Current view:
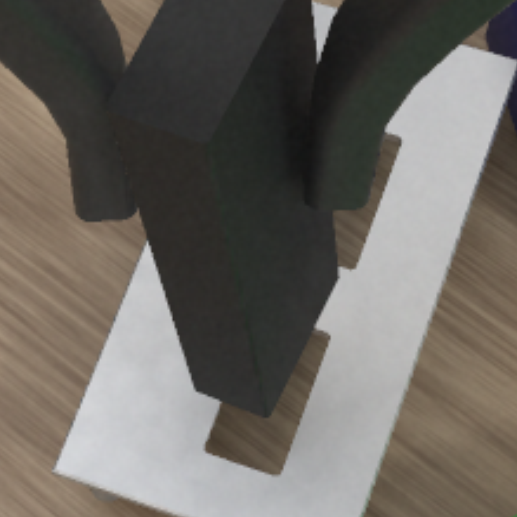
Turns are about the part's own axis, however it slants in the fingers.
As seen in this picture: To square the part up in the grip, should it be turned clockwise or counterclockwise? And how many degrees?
28 deg counterclockwise
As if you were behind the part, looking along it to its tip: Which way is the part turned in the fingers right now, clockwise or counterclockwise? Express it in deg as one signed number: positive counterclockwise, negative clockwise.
-28
